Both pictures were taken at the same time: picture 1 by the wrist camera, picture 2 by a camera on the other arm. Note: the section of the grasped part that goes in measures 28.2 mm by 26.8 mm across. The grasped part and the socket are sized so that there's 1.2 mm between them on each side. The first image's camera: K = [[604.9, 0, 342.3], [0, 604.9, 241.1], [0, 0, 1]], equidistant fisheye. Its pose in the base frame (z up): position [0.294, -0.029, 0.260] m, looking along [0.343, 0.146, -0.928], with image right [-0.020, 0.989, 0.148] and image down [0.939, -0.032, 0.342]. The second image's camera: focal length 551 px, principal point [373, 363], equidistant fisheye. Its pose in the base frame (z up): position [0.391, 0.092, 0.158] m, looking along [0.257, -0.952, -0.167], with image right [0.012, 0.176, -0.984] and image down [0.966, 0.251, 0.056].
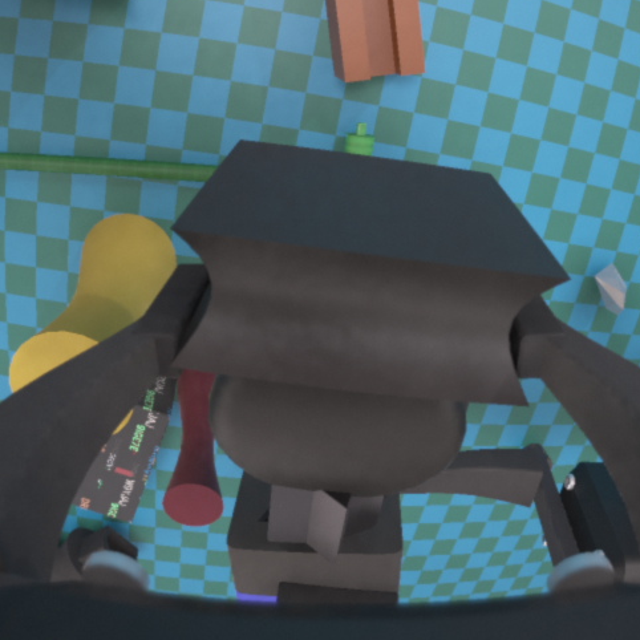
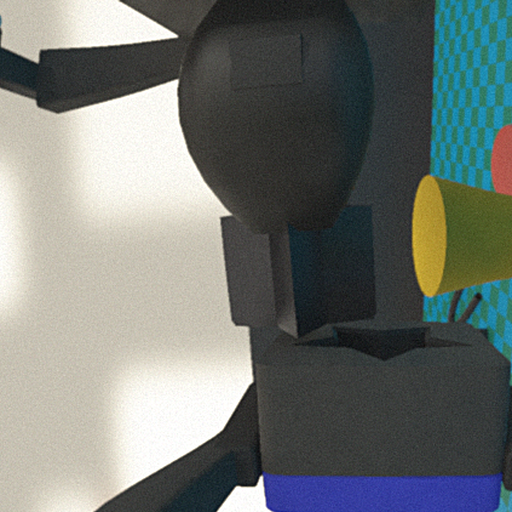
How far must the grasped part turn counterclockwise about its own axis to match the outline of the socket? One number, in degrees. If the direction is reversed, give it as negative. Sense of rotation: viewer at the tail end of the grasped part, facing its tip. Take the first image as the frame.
-1

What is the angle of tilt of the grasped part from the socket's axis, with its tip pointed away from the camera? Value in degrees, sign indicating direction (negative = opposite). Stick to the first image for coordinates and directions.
3

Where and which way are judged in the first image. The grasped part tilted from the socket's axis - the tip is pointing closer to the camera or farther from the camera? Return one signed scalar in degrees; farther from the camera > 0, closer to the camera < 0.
3

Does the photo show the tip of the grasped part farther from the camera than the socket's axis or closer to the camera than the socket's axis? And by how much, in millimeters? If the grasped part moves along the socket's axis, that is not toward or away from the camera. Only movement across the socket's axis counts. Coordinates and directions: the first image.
Closer, 15.3 mm

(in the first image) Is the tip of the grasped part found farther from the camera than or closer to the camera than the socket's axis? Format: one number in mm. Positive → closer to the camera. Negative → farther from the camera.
15.3
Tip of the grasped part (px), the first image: [317, 522]
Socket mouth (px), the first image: [318, 496]
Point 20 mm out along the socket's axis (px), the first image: [316, 440]
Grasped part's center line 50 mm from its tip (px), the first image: [343, 363]
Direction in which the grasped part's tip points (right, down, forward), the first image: [-0.13, 0.92, 0.37]
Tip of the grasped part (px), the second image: [305, 316]
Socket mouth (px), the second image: [382, 339]
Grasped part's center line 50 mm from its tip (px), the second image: [288, 61]
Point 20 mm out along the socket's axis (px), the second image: [382, 239]
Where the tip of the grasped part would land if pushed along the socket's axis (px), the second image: [306, 340]
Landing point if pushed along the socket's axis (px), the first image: [318, 535]

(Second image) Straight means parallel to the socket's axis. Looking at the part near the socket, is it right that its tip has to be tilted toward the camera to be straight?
Yes

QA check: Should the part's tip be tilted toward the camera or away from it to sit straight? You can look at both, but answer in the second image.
The tip should be tilted 8° toward the camera.
